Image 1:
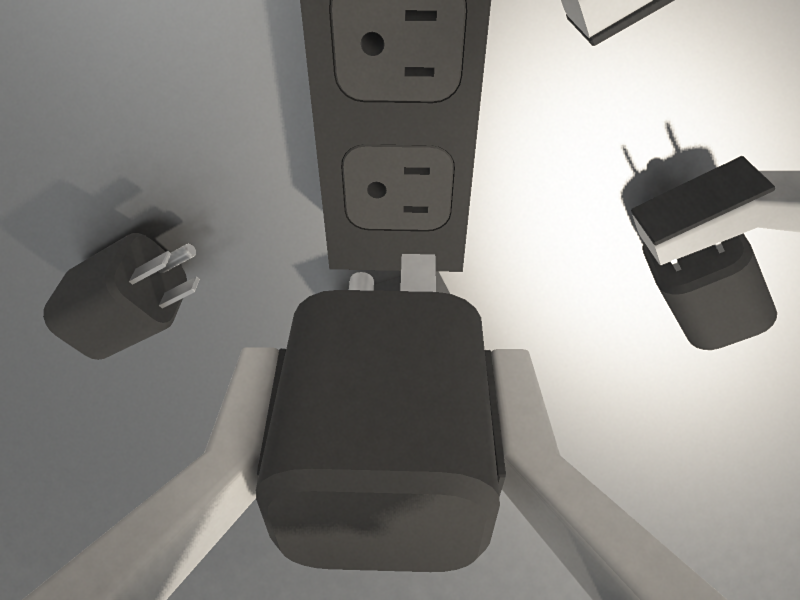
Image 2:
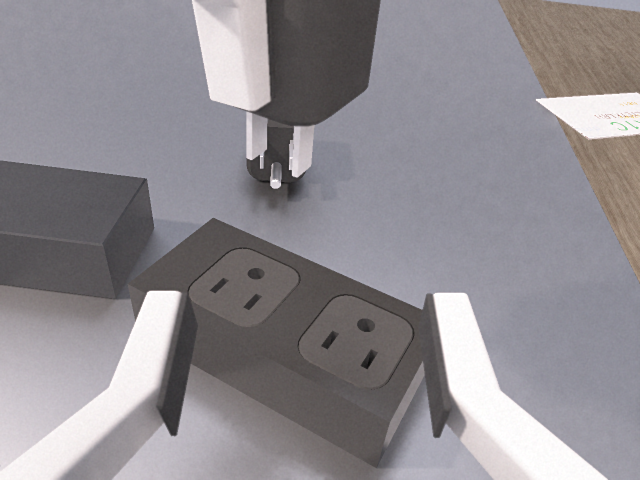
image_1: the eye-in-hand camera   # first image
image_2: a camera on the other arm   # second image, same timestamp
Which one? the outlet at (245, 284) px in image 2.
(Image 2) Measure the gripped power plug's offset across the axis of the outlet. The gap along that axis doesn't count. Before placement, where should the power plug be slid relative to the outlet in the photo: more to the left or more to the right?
It should be slid more to the left.

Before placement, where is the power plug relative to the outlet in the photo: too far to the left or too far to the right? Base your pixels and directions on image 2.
It's too far to the right.

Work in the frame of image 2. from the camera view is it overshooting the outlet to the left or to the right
to the right

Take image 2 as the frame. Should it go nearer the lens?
No

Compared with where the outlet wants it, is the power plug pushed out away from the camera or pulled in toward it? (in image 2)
Pulled in
